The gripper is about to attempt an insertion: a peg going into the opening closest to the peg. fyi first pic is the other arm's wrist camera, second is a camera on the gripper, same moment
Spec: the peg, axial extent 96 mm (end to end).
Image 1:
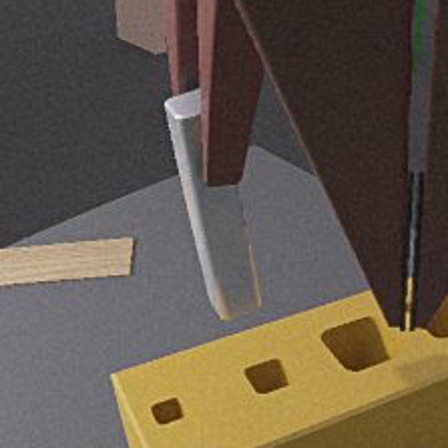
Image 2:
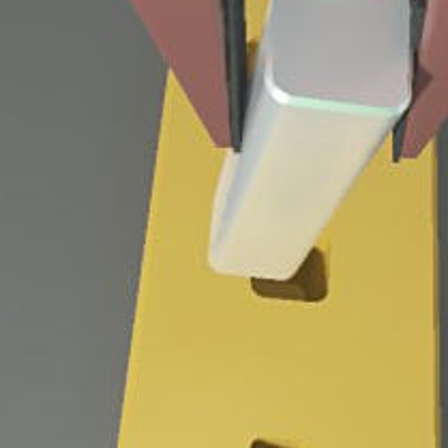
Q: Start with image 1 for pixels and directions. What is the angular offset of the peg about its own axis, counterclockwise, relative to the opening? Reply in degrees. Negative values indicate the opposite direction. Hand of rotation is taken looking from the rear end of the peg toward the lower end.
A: 0

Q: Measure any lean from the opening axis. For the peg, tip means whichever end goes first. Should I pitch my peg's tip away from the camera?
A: No.

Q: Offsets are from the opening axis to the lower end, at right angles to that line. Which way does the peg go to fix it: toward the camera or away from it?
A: Toward the camera, 8.3 mm.

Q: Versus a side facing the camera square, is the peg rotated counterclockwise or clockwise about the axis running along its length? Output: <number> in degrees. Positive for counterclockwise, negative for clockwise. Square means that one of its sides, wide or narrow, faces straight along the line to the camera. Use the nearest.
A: 15

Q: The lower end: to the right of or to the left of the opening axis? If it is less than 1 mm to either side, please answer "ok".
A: Left

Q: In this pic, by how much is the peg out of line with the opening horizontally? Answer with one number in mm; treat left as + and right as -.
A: +12.5 mm
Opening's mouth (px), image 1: (269, 375)
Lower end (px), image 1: (235, 302)
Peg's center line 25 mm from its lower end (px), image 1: (225, 257)
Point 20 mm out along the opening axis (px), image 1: (267, 342)
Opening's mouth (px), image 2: (291, 262)
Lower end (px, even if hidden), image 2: (255, 233)
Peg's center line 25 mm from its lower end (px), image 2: (270, 199)
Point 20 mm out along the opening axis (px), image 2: (303, 231)
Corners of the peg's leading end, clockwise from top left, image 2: (218, 189), (299, 198), (292, 278), (210, 269)
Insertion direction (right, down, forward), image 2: [-0.16, 0.49, 0.86]
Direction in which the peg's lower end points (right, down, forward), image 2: [-0.17, 0.37, 0.91]
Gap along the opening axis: 36.6 mm
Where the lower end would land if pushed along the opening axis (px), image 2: (238, 290)
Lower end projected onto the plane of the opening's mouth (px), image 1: (241, 365)
